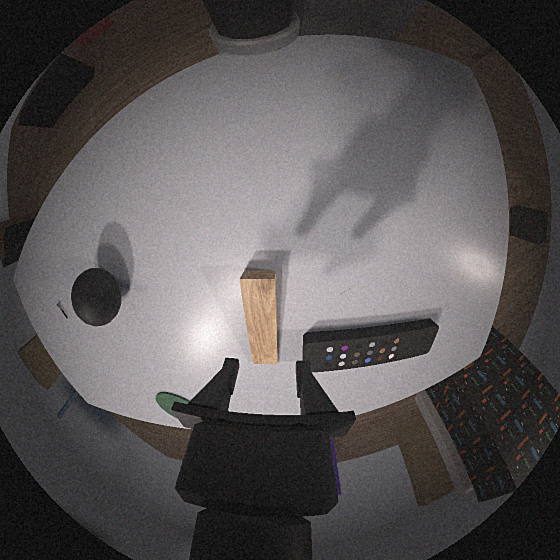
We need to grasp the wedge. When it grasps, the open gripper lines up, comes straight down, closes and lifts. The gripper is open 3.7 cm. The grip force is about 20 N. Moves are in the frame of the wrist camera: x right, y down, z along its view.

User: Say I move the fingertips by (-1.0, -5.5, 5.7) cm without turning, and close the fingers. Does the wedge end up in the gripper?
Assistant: Yes
